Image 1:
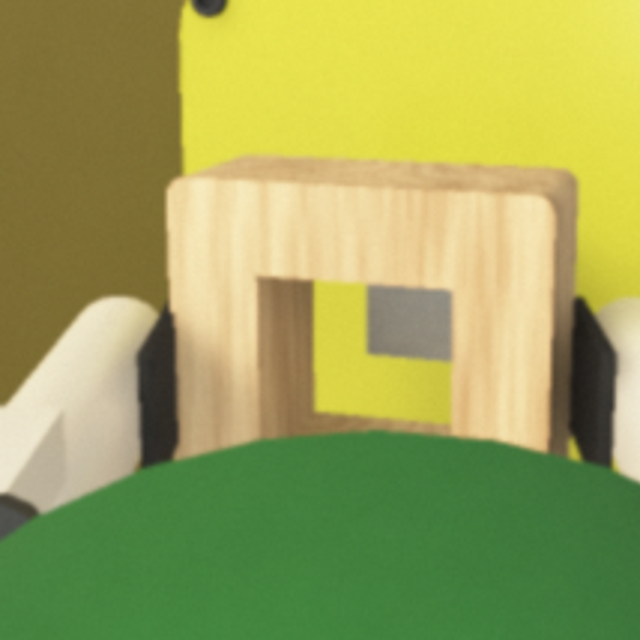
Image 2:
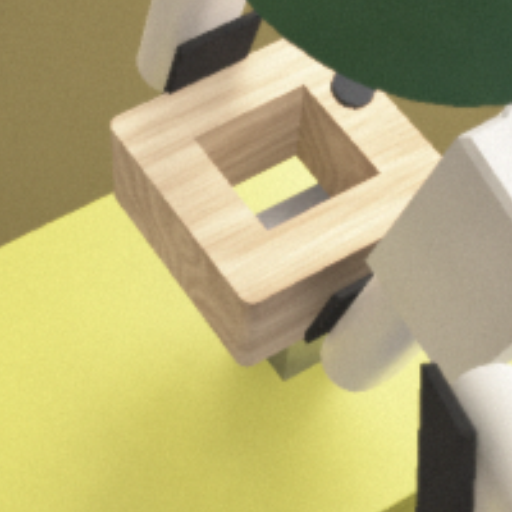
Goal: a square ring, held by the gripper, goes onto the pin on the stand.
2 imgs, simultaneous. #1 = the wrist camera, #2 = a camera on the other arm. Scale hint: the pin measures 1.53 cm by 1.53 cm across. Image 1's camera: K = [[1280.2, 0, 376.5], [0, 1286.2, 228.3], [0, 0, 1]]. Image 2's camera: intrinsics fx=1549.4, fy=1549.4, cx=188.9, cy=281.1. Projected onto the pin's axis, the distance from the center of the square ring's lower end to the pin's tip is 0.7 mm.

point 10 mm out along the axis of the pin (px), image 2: (313, 195)
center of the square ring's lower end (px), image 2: (278, 225)
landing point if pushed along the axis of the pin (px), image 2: (278, 227)
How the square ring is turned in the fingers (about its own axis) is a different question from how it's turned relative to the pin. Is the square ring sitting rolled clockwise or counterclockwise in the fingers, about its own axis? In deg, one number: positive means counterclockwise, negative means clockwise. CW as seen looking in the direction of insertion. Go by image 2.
0
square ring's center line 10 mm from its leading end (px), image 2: (282, 190)
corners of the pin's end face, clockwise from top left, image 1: (366, 236), (486, 244), (484, 365), (366, 354)
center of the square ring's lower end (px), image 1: (399, 333)
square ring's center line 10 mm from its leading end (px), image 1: (377, 356)
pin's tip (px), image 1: (424, 300)
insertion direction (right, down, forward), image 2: [-0.01, 0.56, 0.83]
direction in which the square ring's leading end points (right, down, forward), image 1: [0.28, -0.19, 0.94]
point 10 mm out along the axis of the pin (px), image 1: (404, 321)
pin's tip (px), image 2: (308, 229)
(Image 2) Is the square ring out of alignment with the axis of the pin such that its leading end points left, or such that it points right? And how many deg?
0°
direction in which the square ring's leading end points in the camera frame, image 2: [-0.01, 0.56, 0.83]
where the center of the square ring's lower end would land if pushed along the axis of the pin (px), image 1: (400, 332)
